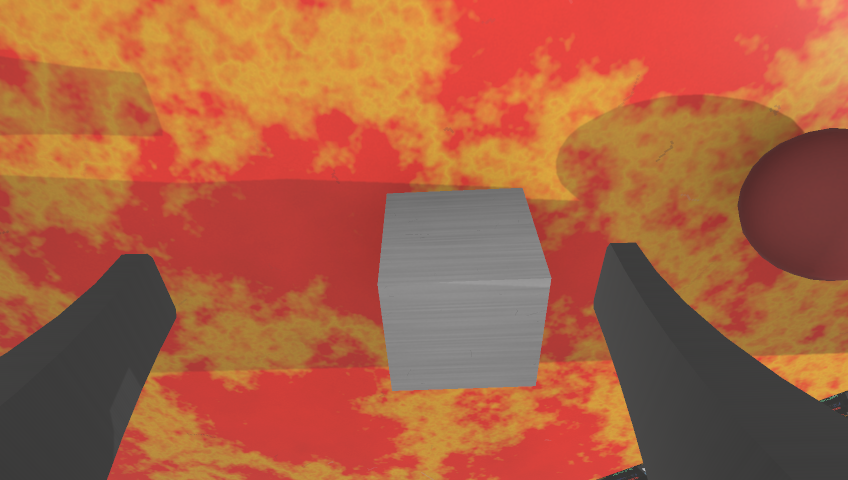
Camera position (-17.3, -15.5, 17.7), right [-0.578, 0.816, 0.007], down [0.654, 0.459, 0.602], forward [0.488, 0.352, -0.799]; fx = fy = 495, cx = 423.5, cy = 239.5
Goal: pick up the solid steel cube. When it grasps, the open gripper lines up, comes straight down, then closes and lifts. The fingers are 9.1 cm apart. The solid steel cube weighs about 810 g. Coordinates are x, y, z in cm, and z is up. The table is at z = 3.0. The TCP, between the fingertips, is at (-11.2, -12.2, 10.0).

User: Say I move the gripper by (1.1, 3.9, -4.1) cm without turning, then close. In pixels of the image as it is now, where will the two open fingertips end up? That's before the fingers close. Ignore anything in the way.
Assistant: (330, 269) and (620, 262)

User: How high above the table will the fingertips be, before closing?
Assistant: 2.8 cm

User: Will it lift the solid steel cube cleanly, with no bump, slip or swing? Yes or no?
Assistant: Yes

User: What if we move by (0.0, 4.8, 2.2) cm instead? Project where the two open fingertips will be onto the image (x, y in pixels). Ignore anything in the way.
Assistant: (350, 452) and (790, 443)

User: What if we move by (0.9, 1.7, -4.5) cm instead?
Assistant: (274, 226) and (574, 219)

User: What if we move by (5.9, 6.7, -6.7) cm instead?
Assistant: (341, 330) and (557, 326)

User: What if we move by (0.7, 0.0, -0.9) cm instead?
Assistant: (170, 276) and (563, 267)

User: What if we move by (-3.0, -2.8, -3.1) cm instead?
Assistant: (136, 41) and (570, 29)

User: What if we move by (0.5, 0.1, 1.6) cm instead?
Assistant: (126, 355) and (608, 345)

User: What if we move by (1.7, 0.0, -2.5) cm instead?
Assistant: (183, 259) and (525, 251)
